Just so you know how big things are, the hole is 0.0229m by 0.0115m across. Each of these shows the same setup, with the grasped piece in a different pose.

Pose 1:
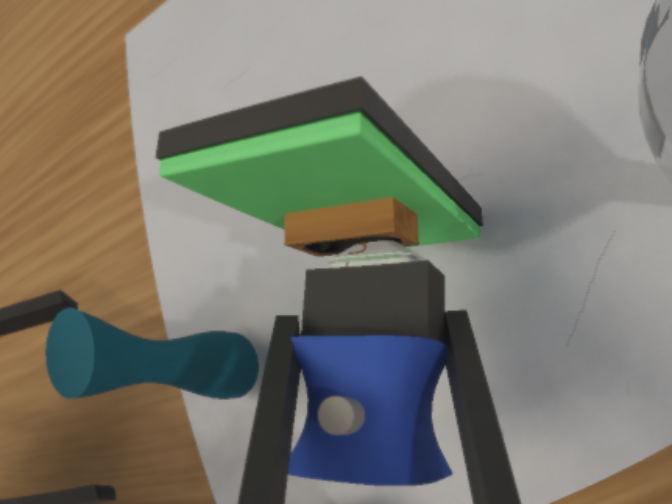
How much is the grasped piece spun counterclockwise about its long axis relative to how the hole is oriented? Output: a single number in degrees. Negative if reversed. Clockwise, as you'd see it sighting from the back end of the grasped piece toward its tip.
-2
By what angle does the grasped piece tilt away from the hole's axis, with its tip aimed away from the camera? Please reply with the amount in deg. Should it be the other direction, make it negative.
+6
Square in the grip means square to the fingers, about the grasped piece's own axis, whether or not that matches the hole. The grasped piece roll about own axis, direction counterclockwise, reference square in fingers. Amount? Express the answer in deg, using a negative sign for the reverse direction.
+22
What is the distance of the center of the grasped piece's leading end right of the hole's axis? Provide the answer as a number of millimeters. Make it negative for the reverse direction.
+5
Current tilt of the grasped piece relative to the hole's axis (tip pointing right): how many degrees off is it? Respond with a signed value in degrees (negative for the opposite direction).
+4
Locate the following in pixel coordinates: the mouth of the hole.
(352, 245)
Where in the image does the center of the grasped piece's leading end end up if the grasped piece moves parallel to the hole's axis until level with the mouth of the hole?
(376, 243)

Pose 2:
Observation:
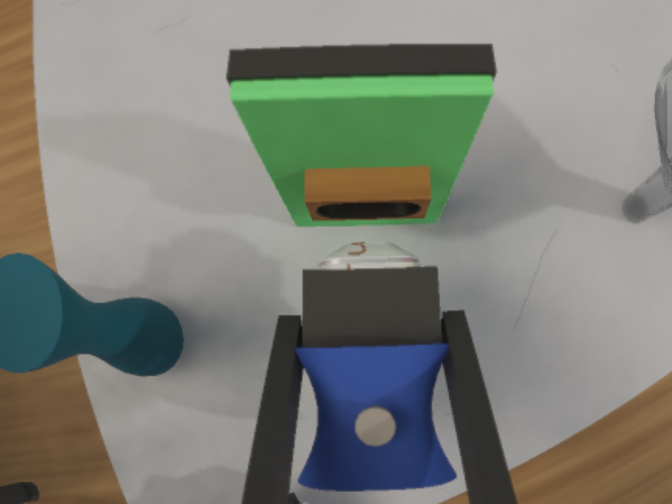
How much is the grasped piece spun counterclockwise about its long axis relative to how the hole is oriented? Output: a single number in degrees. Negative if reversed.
0
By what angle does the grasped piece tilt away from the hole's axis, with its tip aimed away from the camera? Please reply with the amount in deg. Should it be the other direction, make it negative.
0
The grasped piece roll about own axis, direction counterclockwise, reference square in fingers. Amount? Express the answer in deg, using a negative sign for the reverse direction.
0
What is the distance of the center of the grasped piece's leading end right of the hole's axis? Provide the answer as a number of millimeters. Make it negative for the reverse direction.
0
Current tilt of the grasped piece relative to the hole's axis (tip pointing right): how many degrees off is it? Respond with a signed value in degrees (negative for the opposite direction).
0
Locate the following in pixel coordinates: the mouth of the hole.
(368, 210)
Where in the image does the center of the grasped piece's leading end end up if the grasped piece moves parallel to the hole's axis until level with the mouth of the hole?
(368, 210)

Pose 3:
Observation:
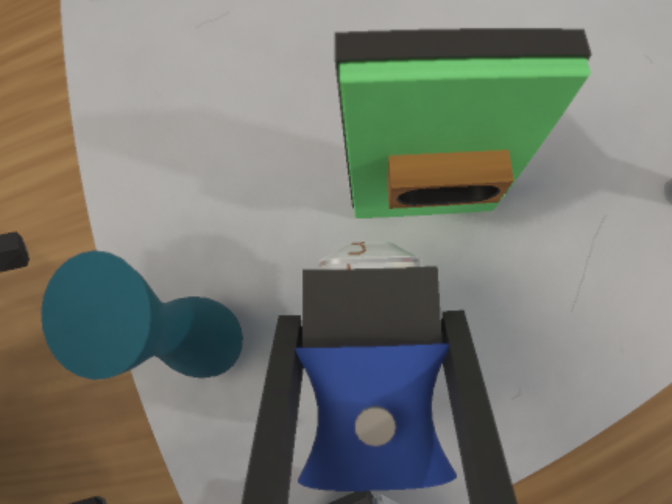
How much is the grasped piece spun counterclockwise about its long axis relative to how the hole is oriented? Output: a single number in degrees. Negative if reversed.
0
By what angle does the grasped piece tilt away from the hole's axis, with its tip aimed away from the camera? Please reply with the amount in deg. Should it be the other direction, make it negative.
0
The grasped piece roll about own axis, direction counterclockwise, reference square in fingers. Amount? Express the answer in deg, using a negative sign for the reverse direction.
0
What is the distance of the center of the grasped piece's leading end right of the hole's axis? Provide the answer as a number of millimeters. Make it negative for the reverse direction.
-18
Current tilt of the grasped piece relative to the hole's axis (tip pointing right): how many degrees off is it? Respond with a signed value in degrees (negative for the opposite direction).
+1
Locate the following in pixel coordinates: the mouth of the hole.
(448, 195)
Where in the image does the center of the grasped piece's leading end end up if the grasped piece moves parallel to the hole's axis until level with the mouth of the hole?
(367, 200)

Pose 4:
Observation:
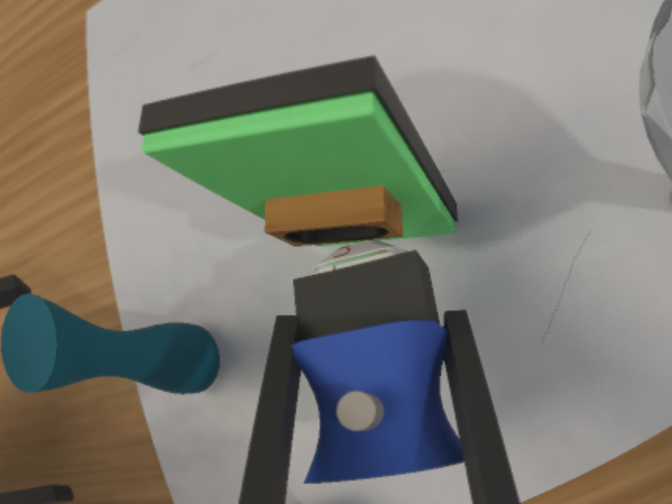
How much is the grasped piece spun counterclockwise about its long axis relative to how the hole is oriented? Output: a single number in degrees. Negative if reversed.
0
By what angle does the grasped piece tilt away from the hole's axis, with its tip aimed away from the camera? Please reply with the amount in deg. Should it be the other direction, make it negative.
+11
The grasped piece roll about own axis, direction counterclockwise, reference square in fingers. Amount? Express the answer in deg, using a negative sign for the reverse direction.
+18
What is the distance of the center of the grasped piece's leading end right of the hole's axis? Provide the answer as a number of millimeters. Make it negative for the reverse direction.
+5
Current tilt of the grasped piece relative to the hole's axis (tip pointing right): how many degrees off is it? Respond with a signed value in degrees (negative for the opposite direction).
-6
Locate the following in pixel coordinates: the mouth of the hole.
(335, 235)
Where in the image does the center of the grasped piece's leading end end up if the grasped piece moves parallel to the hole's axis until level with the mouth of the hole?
(358, 239)

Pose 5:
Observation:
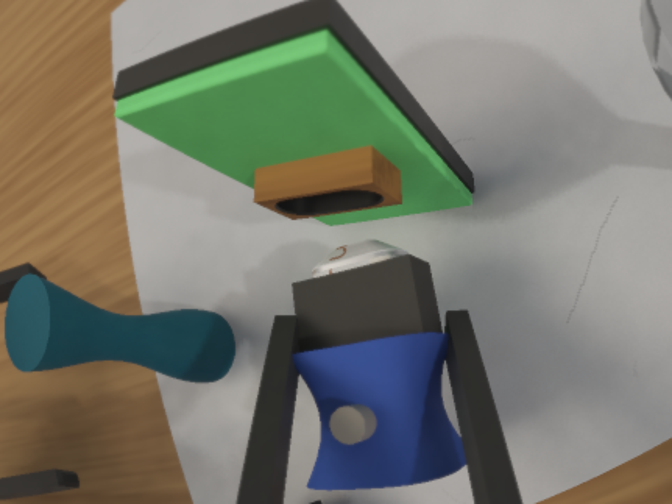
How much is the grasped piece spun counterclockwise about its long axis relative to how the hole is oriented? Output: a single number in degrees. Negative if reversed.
+1
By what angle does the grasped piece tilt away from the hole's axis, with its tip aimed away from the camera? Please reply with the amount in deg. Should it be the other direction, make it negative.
+4
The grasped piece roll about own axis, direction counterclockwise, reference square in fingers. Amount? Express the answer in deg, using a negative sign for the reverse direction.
+25
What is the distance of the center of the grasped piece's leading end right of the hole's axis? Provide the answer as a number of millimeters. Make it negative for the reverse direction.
+6
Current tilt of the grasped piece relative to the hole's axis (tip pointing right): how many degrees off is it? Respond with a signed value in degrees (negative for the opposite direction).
-7
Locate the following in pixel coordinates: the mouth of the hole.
(328, 203)
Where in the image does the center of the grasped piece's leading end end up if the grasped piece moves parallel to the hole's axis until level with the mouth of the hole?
(355, 217)

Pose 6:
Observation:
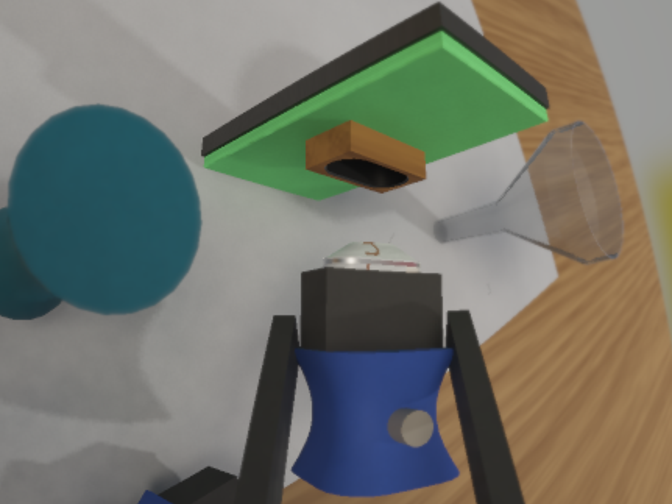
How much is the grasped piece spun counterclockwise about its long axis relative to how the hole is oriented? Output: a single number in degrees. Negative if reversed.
+16
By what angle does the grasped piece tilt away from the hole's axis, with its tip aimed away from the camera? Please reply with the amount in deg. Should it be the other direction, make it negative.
-3
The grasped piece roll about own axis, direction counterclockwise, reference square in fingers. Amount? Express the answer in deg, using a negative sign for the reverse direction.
-30
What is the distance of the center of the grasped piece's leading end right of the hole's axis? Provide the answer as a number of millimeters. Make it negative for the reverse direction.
+1
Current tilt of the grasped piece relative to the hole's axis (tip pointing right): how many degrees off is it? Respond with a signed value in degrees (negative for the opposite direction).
+2
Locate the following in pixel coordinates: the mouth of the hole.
(367, 174)
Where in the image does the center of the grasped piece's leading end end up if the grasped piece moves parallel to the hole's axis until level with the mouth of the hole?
(369, 163)

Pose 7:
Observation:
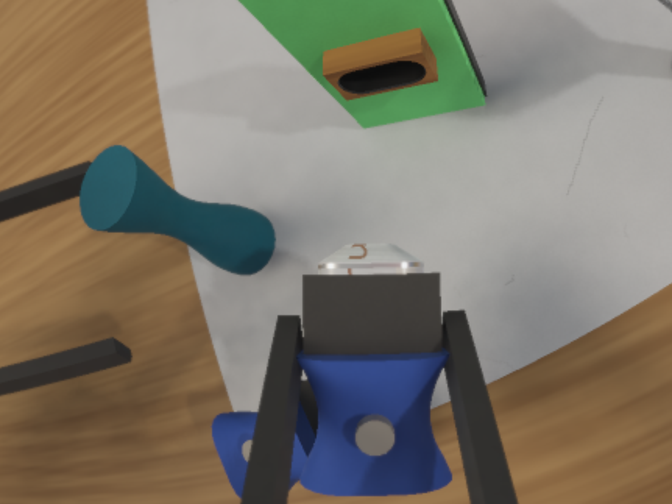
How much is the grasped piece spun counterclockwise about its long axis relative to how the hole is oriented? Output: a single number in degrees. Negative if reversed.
-22
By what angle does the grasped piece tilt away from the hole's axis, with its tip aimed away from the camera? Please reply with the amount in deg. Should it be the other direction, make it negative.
-8
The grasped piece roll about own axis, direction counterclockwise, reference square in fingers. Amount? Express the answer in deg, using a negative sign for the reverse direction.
0
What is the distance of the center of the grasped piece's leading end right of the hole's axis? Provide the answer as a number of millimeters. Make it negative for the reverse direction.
-4
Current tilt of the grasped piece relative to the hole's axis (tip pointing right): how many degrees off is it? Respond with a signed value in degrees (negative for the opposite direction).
+1
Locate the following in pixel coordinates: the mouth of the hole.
(381, 78)
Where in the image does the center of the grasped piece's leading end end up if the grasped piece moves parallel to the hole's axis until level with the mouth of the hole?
(365, 62)

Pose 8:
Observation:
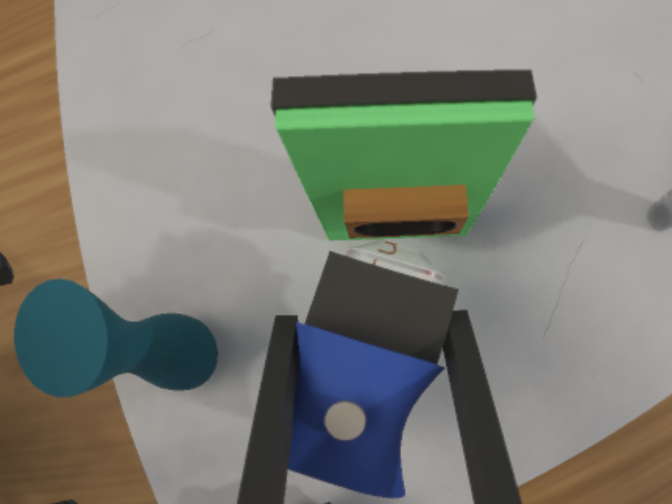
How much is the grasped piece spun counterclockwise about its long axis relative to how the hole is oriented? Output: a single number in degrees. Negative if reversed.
-2
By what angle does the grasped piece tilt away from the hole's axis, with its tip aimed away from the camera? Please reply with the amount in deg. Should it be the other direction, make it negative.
+2
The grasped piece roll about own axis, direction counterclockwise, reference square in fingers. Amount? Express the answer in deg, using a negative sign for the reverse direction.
0
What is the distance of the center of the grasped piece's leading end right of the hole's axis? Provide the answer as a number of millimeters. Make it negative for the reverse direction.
-1
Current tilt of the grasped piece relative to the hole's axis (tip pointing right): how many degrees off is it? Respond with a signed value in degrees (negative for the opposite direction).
+19
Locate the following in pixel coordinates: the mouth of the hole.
(405, 228)
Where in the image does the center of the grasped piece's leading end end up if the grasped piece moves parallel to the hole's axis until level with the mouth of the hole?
(400, 225)
